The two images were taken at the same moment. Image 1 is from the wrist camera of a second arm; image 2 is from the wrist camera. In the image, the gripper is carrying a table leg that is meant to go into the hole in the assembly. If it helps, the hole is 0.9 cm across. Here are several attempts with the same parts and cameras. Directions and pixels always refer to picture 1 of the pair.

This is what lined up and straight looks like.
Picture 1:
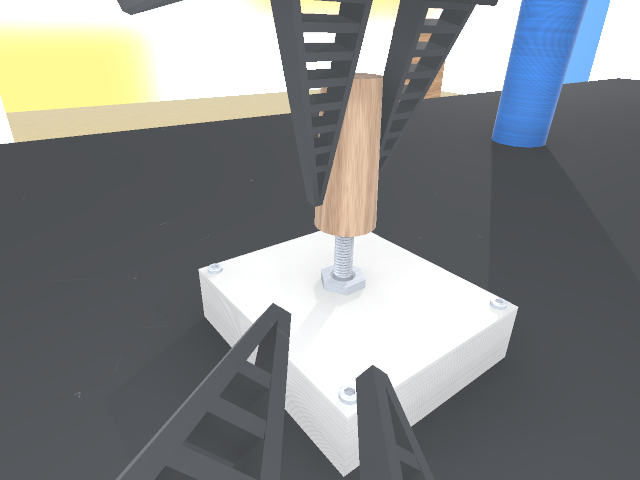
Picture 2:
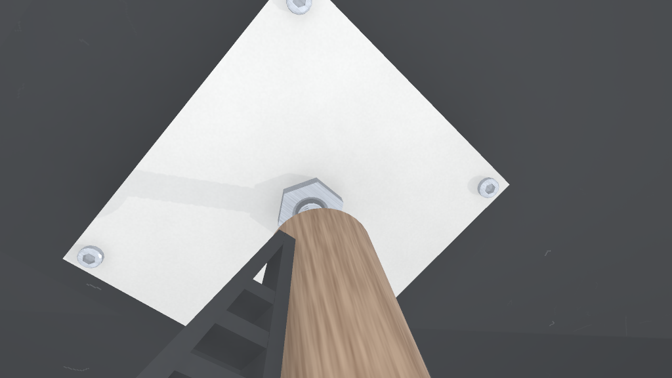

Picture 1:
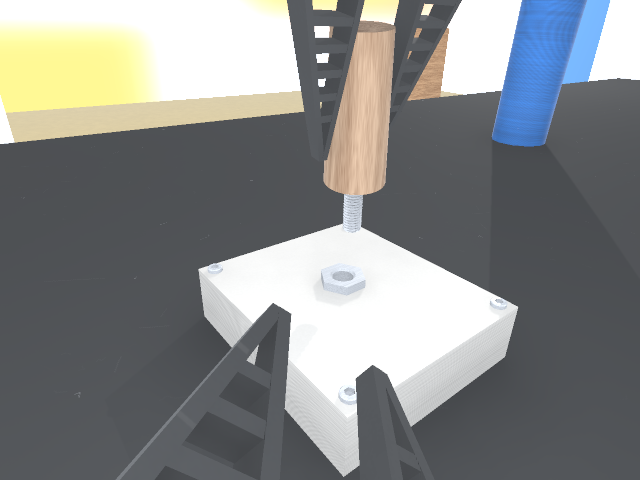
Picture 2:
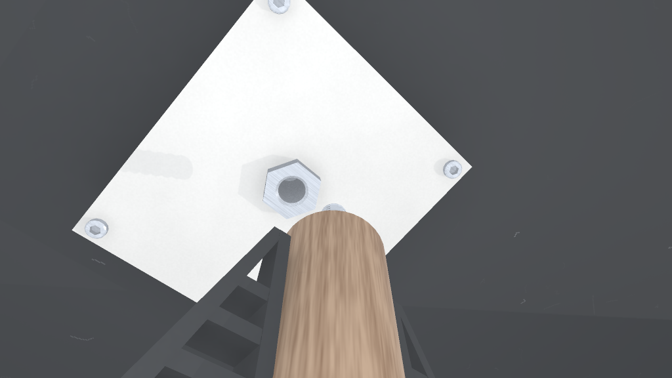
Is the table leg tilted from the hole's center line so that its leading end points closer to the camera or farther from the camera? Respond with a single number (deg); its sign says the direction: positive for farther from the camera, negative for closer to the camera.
+9

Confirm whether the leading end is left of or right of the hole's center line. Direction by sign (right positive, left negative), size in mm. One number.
+2.8

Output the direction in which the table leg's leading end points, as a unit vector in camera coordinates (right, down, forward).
[-0.01, 0.81, 0.58]

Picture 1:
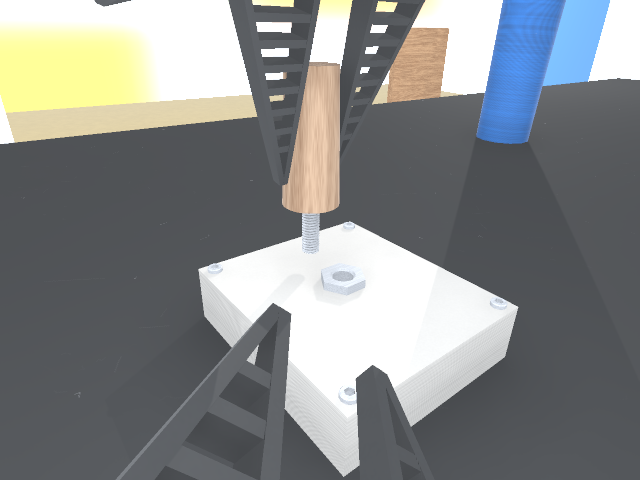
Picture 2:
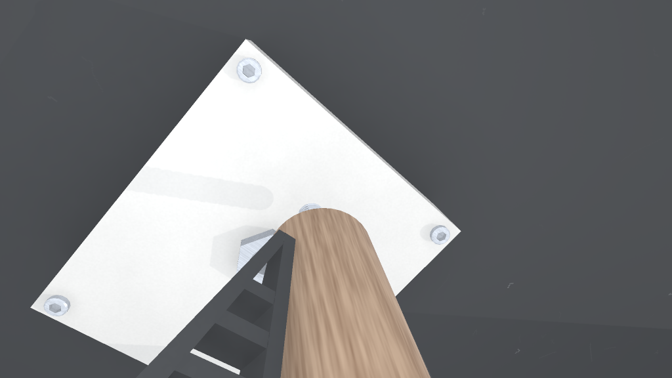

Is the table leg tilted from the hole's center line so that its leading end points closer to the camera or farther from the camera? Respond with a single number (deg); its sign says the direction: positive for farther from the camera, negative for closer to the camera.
0

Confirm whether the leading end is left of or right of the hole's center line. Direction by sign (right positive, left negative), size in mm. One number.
-14.5

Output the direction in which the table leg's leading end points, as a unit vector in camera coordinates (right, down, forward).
[-0.02, 0.89, 0.45]

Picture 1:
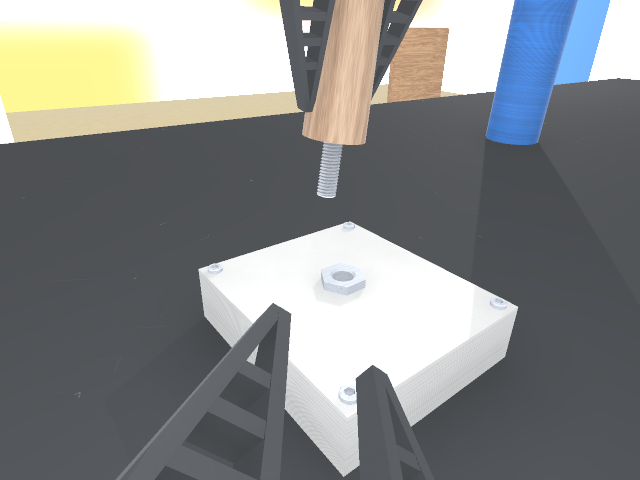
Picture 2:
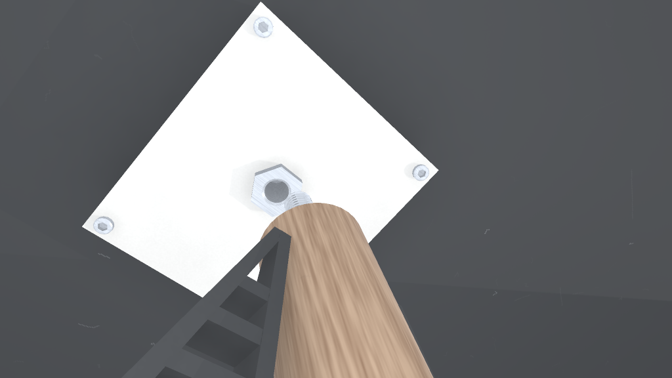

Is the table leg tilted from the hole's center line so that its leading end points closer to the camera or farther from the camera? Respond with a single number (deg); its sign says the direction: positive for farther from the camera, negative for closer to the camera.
-4

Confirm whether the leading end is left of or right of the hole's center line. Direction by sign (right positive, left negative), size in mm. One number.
-8.1

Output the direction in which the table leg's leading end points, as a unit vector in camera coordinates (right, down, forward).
[-0.13, 0.91, 0.39]
